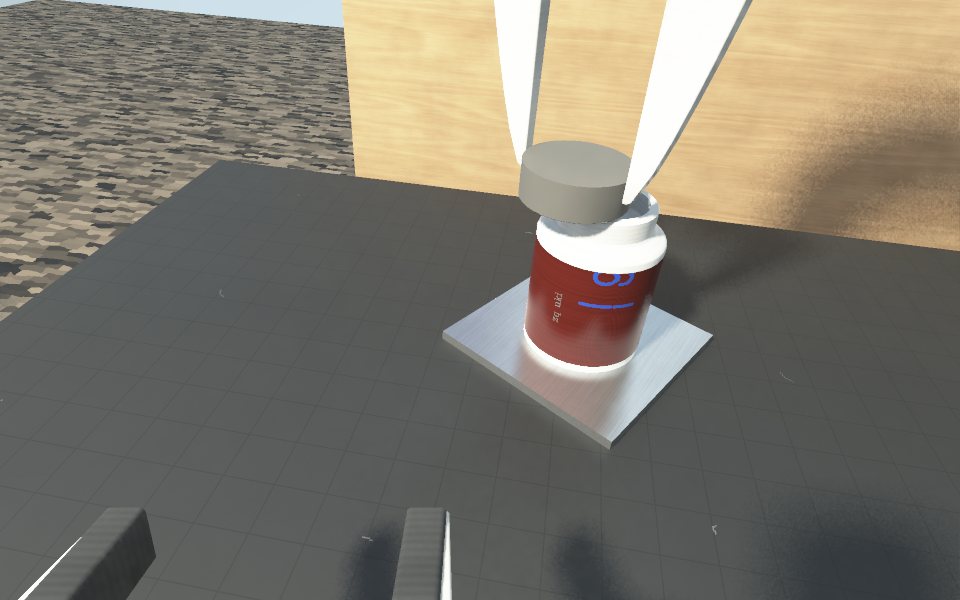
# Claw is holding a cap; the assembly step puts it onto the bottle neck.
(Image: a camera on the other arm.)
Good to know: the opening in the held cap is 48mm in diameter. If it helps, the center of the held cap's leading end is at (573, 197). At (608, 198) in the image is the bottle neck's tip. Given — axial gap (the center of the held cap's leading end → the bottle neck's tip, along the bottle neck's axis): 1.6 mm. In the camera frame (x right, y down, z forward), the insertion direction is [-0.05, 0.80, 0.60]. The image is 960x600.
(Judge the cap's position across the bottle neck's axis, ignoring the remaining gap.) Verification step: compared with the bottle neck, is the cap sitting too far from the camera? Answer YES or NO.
NO
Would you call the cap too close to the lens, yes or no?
Yes
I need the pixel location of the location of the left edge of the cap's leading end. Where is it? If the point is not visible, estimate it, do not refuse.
(519, 188)
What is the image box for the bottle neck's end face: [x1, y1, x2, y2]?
[559, 178, 657, 222]
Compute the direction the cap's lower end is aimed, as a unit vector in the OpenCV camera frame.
[-0.05, 0.80, 0.60]
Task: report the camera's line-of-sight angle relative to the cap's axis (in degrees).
65
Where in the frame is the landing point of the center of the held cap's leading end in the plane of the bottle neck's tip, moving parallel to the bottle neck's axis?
(572, 200)
